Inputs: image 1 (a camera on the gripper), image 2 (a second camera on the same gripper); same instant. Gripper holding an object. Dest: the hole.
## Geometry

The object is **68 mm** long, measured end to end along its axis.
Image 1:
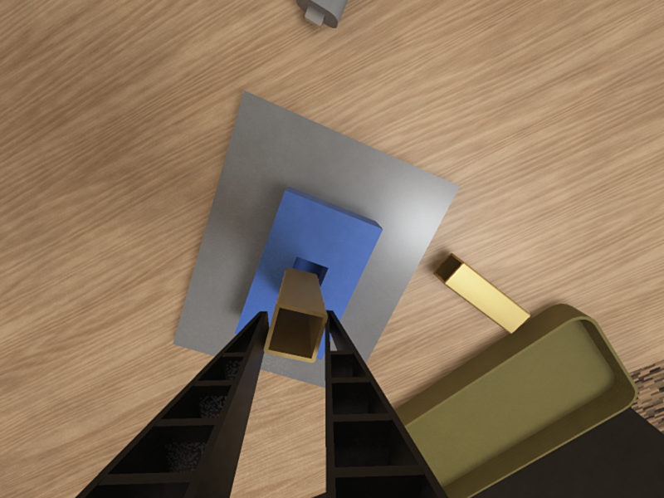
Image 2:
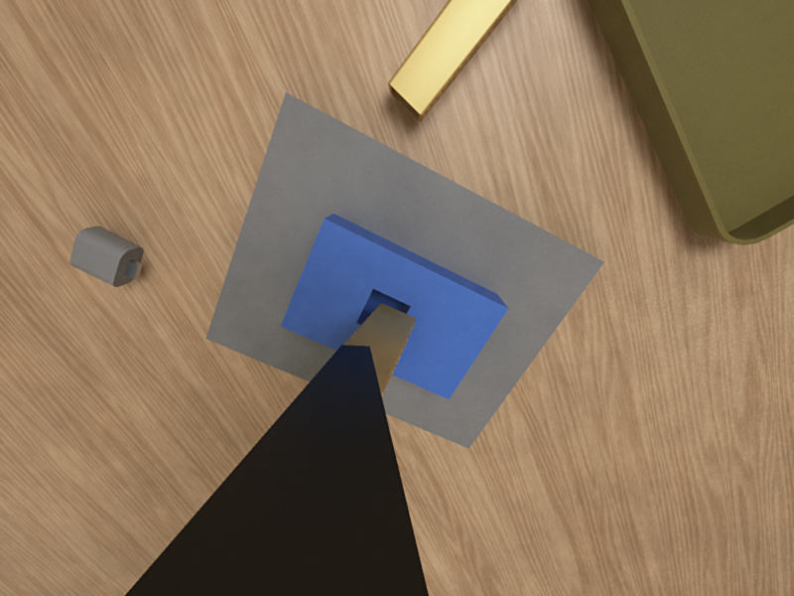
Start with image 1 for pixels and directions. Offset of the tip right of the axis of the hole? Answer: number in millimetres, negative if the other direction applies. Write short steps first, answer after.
Tip at [297, 286], hole at [306, 276]
Gap along the axis ≈ 3.1 mm
Pushed straight in, it lands at [298, 284]
Its miss has a component of 7.6 px left
Scale that way ≈ 1.62 px/mm
Offset = 7.6 / 1.62 = 4.7 mm
So: -4.7
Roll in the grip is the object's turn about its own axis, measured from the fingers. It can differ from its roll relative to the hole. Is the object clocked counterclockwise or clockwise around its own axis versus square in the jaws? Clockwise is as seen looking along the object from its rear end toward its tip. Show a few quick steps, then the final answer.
Across its tip, its midline runs from [281, 282] to [313, 290]
Square in the fingers, that would run from [281, 286] to [314, 285]
So it's rolled about 16° clockwise
So: Clockwise
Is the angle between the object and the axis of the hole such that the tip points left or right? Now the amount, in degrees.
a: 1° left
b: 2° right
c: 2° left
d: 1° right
c
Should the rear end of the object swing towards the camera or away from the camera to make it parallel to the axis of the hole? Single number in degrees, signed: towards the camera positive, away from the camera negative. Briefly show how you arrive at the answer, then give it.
Tip at [297, 286]
50 mm back along its center line: [296, 315]
If it were straight, that would be at [290, 335]
The difference has a component of 18.9 px towards the camera
At about 1.96 px/mm, that's 18.9 / 1.96 = 9.6 mm
Its rear end leans asin(9.6 / 50) = 11° that way, so its tip points away from the camera
So: -11
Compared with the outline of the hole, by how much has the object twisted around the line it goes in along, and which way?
Anticlockwise, 6°.
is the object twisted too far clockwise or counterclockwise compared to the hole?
counterclockwise
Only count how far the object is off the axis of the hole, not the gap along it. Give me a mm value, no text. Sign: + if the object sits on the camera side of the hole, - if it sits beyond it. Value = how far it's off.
-5.5
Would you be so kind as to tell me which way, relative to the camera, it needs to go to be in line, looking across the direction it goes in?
Toward the camera
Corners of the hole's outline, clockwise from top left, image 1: [296, 256], [328, 267], [316, 296], [285, 285]
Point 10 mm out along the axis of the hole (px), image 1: [306, 283]
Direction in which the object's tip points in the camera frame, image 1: [-0.11, -0.13, 0.99]
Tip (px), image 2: [391, 327]
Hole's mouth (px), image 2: [383, 314]
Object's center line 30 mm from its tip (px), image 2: [375, 352]
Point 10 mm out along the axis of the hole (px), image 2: [381, 322]
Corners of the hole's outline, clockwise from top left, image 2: [373, 288], [410, 306], [392, 339], [356, 323]
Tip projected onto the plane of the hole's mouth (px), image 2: [391, 325]
